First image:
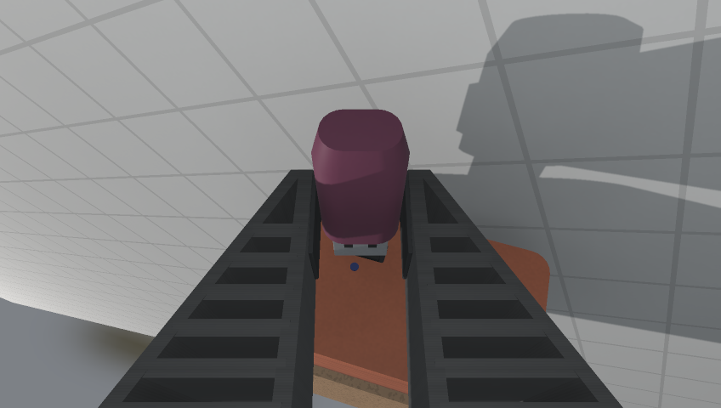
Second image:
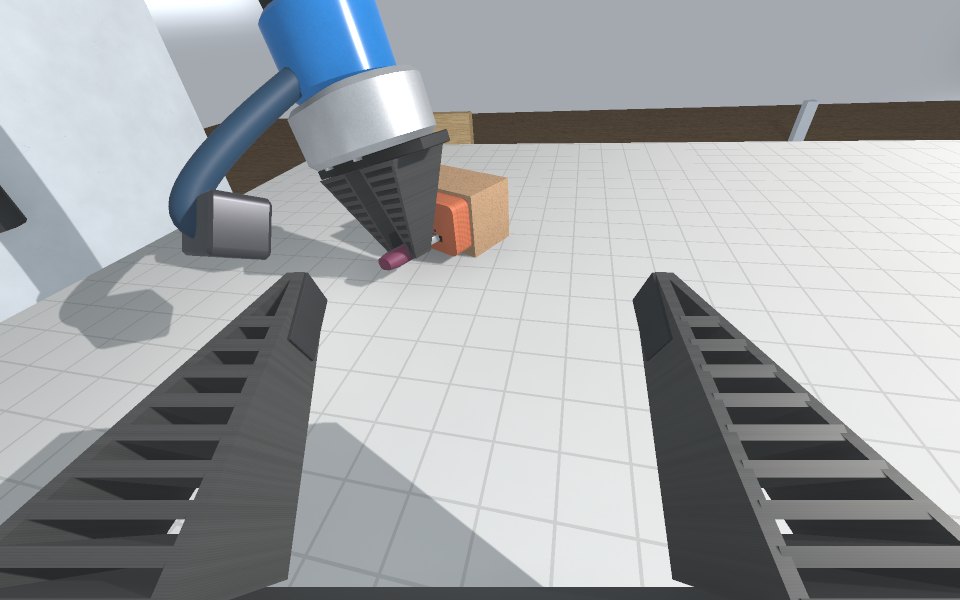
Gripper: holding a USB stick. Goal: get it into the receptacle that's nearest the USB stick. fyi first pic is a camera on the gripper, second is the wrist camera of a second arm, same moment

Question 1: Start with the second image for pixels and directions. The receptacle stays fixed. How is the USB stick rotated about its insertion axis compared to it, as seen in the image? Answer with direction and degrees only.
counterclockwise 17 degrees

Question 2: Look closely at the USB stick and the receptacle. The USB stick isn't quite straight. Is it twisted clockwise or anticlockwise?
anticlockwise

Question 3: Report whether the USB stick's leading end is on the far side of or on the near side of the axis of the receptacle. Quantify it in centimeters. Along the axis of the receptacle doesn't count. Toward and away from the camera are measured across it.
0.0 cm

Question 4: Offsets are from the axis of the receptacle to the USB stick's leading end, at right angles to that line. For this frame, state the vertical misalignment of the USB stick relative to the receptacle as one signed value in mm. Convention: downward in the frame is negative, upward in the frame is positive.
+1 mm

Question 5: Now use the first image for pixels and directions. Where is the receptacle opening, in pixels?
[360, 247]

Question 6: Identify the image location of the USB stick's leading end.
[360, 247]

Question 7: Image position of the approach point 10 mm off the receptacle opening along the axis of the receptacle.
[360, 228]

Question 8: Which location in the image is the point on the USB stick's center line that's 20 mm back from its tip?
[360, 205]

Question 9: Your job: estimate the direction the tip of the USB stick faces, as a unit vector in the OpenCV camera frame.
[0.00, 0.49, 0.87]

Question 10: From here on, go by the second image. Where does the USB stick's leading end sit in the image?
[433, 237]

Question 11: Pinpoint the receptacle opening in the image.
[436, 237]

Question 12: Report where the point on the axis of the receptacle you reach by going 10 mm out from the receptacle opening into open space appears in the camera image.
[425, 242]

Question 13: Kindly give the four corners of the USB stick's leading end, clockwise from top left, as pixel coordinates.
[427, 234], [438, 234], [440, 240], [429, 240]

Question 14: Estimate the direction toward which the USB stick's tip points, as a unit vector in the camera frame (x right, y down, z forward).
[0.63, -0.49, 0.60]

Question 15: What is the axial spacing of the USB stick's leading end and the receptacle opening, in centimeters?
0.2

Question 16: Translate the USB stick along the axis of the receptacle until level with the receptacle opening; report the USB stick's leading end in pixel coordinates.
[435, 236]

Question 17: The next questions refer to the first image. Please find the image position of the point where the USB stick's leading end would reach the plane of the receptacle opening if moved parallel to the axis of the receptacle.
[360, 250]

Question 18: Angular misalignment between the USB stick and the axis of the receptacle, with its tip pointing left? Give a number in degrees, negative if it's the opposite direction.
0
